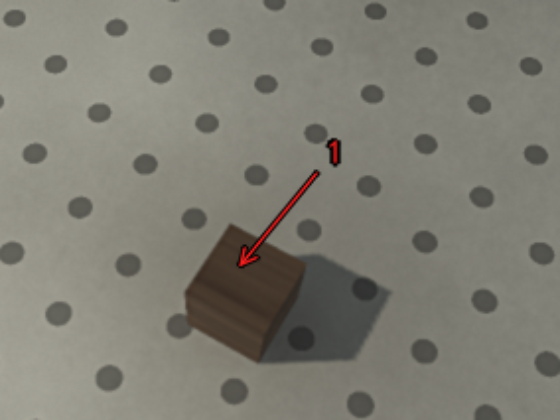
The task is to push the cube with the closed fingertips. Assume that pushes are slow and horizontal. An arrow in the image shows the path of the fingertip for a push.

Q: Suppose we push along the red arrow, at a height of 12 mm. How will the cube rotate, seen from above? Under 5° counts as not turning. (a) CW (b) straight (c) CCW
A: c
